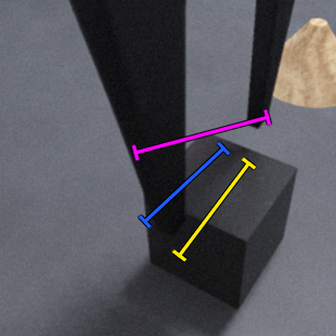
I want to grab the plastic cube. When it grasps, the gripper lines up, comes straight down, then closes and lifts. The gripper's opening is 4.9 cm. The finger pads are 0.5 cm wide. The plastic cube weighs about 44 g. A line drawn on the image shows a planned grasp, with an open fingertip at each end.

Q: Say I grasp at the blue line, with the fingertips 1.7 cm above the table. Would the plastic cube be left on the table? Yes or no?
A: Yes
